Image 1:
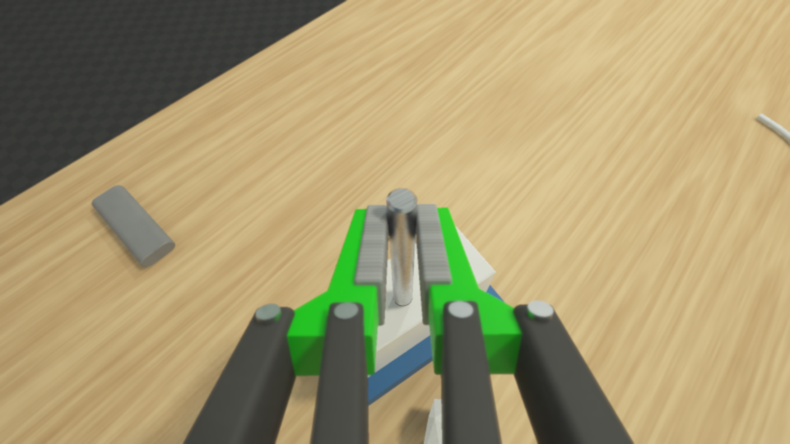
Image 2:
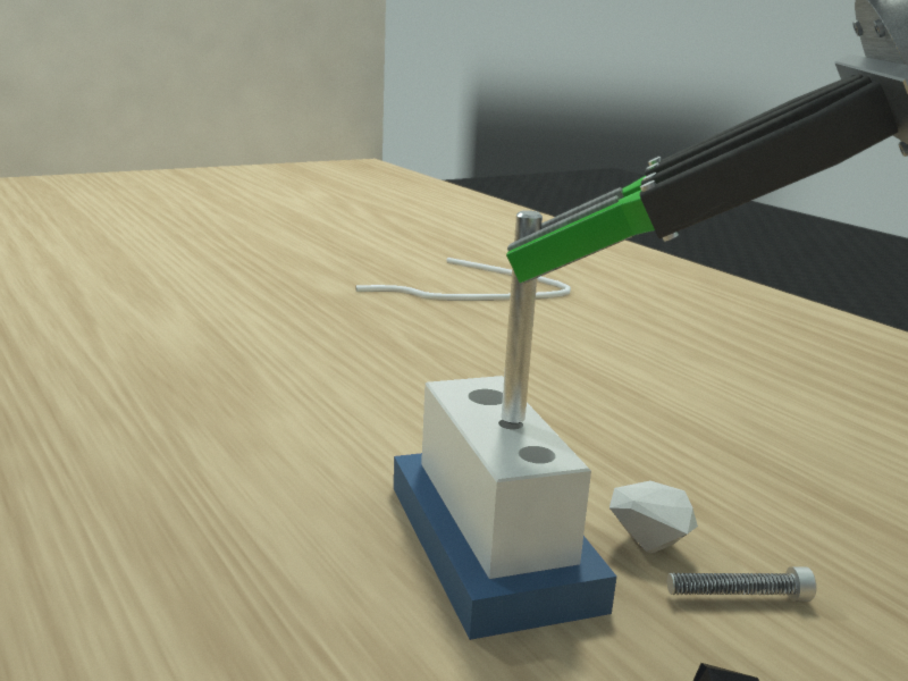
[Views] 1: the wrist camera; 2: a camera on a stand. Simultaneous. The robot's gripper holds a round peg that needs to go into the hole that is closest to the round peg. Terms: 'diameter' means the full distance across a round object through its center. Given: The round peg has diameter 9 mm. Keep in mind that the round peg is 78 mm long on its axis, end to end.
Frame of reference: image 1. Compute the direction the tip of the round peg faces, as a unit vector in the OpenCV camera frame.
[0.02, 0.53, 0.85]
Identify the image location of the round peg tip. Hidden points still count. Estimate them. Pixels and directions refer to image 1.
(402, 296)
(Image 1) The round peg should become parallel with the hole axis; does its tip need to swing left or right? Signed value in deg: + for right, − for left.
0
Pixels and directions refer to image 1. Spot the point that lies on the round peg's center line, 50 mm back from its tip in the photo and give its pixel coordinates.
(402, 245)
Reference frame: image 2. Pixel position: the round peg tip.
(513, 419)
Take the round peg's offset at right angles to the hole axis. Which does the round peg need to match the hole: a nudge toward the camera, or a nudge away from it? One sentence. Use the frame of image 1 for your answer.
It needs a nudge away from the camera.
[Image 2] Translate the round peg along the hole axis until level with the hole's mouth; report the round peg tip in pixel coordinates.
(512, 424)
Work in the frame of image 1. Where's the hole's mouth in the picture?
(402, 296)
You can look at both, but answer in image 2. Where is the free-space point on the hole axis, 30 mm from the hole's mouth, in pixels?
(516, 349)
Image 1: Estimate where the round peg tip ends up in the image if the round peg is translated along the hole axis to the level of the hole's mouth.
(402, 298)
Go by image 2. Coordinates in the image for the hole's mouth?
(510, 423)
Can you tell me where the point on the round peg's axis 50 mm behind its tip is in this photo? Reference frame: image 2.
(523, 291)
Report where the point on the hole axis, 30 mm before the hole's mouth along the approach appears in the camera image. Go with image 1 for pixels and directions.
(402, 270)
